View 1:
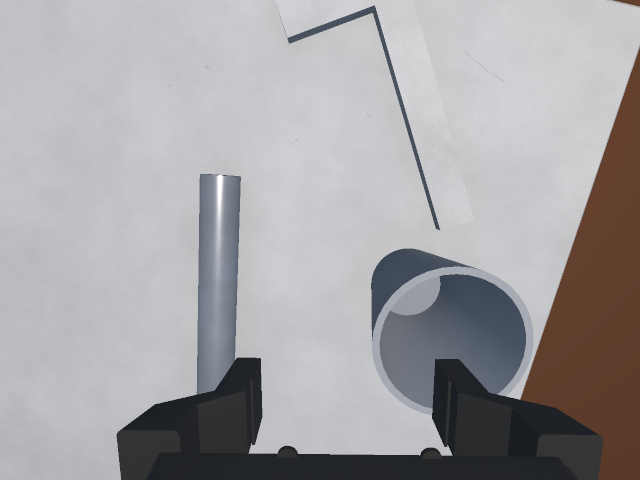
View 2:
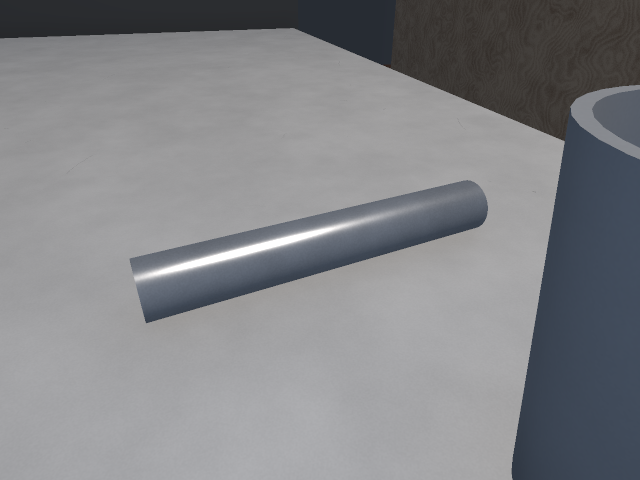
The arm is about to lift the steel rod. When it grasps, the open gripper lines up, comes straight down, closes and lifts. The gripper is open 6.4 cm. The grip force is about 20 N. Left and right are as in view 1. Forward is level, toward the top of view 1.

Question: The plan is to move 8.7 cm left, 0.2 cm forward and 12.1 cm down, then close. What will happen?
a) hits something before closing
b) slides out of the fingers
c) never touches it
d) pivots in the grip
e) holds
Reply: e

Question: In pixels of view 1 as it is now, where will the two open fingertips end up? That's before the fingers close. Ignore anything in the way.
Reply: [165, 287] and [257, 287]
